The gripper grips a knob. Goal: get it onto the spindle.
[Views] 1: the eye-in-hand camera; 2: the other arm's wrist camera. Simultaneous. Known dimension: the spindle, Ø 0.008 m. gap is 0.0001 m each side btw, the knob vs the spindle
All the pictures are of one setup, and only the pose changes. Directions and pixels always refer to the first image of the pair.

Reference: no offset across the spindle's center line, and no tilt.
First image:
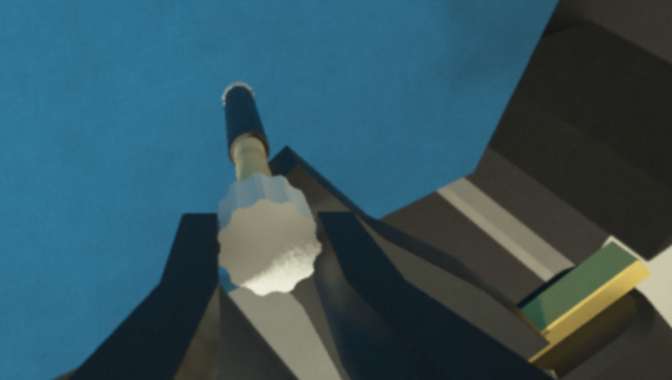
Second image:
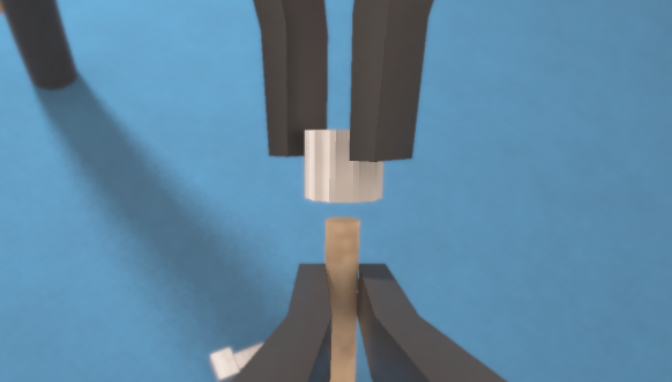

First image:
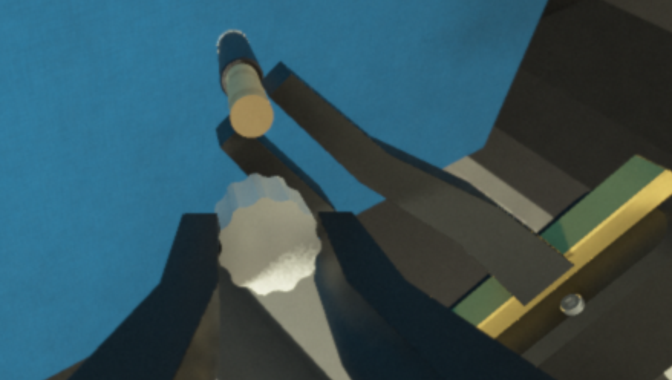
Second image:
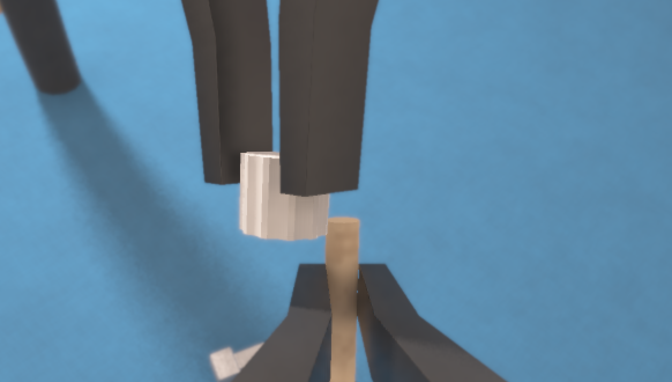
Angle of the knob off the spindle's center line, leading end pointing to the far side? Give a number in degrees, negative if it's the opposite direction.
1
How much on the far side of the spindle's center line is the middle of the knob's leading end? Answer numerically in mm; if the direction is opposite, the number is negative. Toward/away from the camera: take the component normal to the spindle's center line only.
19.9
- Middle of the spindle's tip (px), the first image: (251, 116)

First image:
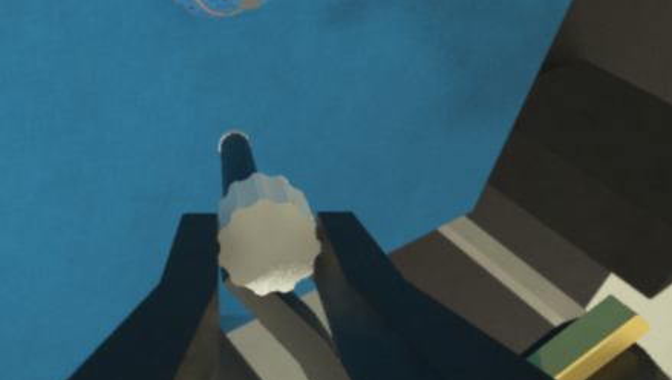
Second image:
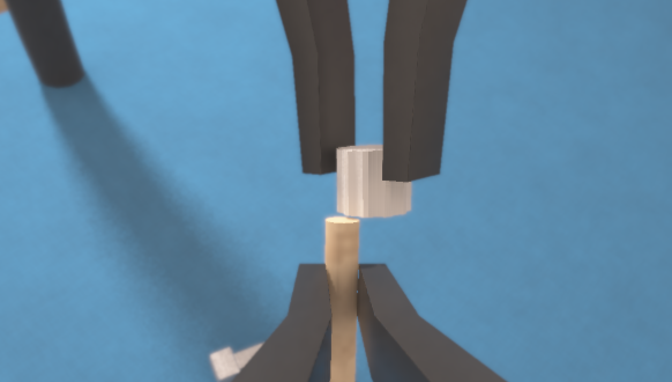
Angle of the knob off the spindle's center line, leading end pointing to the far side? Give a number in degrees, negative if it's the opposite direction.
-3
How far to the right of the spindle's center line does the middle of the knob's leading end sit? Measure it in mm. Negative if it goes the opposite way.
3.4
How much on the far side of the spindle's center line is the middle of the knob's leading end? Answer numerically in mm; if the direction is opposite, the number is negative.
-10.0
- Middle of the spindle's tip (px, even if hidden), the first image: (254, 264)

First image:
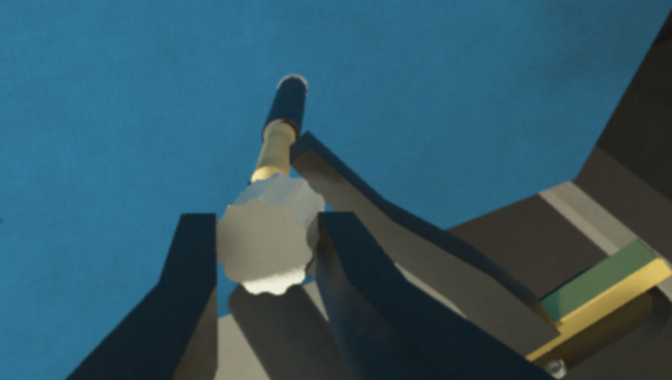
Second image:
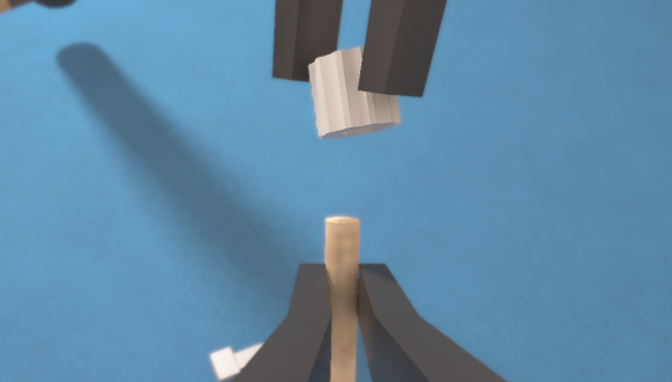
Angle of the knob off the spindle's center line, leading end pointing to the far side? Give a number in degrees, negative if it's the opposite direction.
-2
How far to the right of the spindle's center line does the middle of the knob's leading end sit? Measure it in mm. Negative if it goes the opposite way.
4.2
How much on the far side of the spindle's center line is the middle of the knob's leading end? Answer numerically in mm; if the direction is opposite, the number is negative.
-0.7
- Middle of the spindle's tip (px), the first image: (269, 183)
